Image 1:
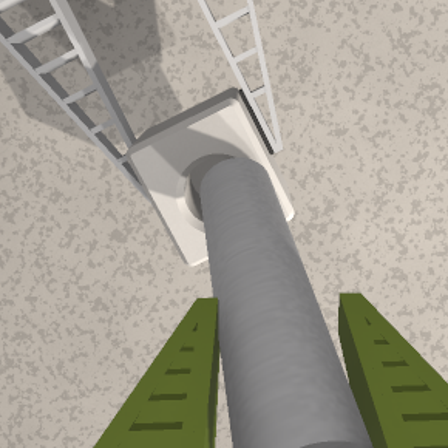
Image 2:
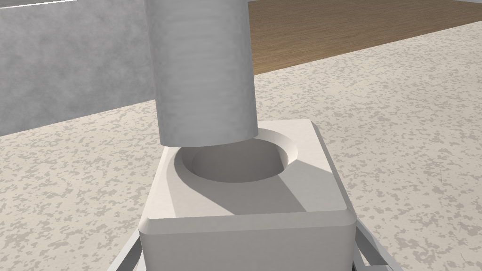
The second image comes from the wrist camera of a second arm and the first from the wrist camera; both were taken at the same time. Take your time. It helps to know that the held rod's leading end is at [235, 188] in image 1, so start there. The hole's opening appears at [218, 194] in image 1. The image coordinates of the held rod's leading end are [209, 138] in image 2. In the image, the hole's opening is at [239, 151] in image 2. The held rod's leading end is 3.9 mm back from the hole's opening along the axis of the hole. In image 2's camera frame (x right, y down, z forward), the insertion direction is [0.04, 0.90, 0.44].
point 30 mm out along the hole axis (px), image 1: [210, 243]
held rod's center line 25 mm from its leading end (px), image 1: [251, 250]
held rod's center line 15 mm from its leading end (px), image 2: [202, 67]
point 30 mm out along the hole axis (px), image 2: [232, 9]
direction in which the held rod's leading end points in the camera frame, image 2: [0.09, 0.99, 0.14]
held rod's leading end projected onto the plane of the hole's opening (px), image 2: [211, 154]
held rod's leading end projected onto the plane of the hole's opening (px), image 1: [236, 184]
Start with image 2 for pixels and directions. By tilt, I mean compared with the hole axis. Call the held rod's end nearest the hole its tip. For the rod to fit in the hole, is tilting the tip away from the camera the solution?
Yes
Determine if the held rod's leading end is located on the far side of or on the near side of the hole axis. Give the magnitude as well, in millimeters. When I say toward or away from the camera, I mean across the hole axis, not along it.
near side, 0.3 mm
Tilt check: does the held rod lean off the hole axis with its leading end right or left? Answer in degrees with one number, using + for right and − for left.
1
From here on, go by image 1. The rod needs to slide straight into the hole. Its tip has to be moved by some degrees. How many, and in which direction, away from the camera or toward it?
14 degrees, away from the camera.
